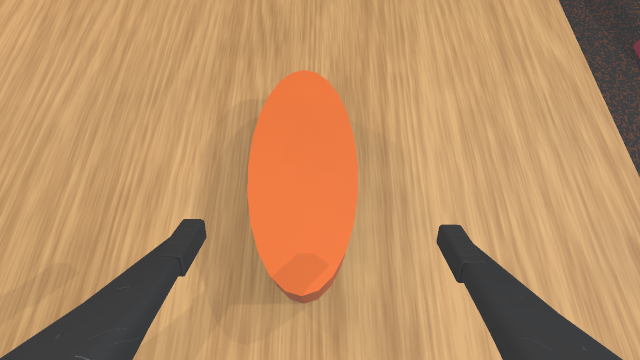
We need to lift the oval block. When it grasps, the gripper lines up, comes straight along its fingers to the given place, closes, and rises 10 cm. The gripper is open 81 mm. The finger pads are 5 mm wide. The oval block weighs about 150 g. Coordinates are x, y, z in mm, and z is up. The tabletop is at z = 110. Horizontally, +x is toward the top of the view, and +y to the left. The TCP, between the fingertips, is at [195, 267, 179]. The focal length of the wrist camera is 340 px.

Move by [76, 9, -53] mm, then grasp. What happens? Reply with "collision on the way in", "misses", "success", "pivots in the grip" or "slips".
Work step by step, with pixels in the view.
Open fingertips: [235, 131] and [373, 134]
Their height above the table: 16 mm
Way in: clear.
The fingers overlap it by 25 mm from their tips.
Width at the pads: 54 mm
Once gripped, the pads press on it head-on.
Weight: about 150 g
Center of mass: [304, 177]
The pads can hold that.
Answer: success
